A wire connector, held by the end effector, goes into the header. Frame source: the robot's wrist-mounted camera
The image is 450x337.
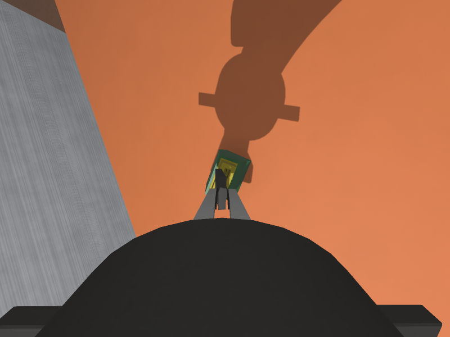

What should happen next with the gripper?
Swing the wire connector's rear end 8° left and 4° toward the camera, pivoting on its leading end. Twist it 20° clockwise, as seen from its rear end. Shift the wire connector 5.0 mm right and 2.2 mm away from the camera. Then slide it straight in.
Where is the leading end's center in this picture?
[218, 182]
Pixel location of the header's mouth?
[222, 182]
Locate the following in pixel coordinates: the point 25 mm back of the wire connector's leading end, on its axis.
[222, 193]
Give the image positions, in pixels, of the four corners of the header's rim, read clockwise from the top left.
[224, 167], [230, 169], [220, 195], [214, 193]
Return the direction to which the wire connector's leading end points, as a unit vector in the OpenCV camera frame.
[-0.18, -0.32, 0.93]
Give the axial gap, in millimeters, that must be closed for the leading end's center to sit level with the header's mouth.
Unclear at this size: roughly 2 to 22 mm. A closer look would help.
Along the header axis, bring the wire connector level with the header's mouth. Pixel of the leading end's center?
[218, 180]
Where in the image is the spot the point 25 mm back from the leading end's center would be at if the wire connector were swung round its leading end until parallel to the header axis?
[218, 192]
